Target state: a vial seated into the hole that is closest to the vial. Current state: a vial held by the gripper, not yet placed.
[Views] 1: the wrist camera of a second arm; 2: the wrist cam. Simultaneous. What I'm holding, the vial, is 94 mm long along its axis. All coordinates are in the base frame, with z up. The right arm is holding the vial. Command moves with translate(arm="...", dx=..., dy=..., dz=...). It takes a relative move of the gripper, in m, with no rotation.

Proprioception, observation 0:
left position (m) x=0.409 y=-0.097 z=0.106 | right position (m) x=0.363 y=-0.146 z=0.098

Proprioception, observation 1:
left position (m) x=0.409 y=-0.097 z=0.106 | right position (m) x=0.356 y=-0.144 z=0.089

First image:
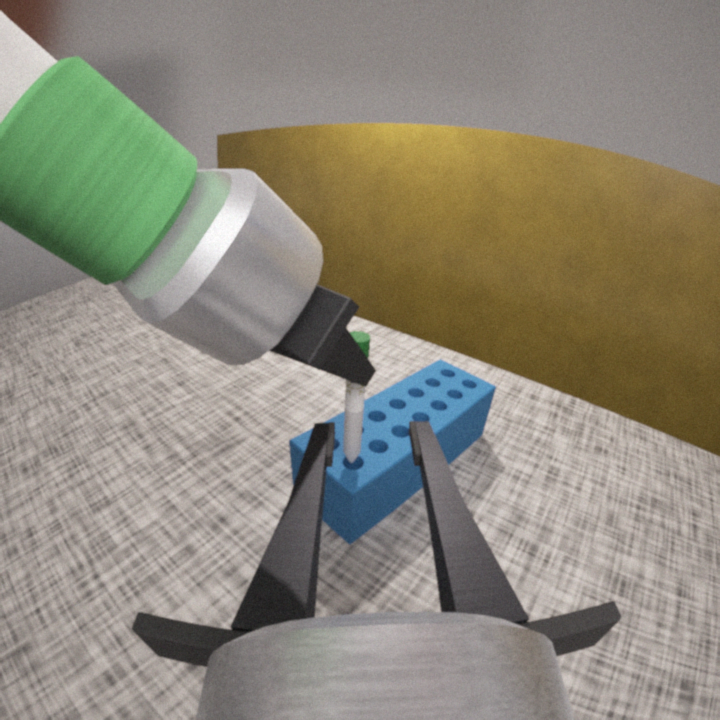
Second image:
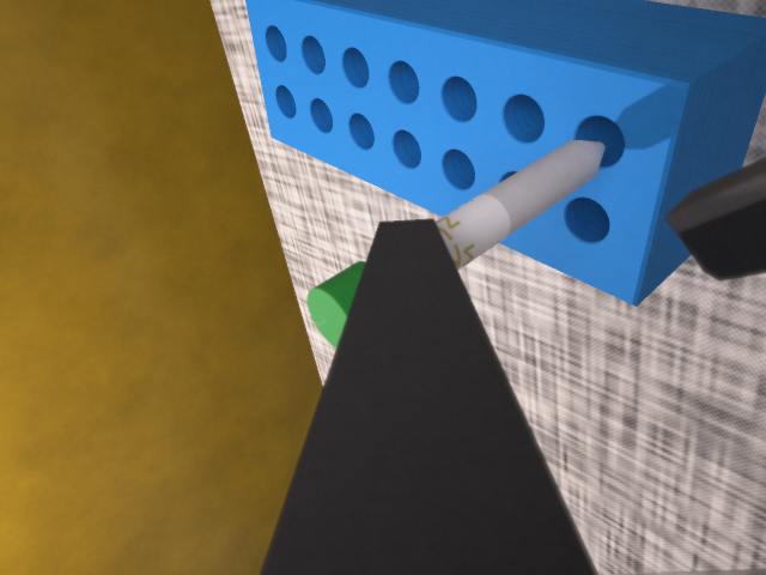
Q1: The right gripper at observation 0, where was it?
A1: x=0.363 y=-0.146 z=0.098
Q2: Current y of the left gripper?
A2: -0.097
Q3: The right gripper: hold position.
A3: translate(arm="right", dx=0.000, dy=0.000, dz=0.000)
